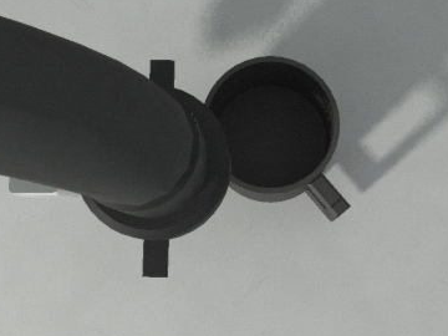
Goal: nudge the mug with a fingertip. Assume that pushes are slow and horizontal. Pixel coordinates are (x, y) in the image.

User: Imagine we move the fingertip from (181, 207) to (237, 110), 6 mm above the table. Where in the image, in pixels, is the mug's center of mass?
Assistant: (275, 141)

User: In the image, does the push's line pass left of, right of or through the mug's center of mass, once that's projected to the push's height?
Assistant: Left of it

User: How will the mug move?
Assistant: It slides, and turns clockwise by about 55° (seen from above).
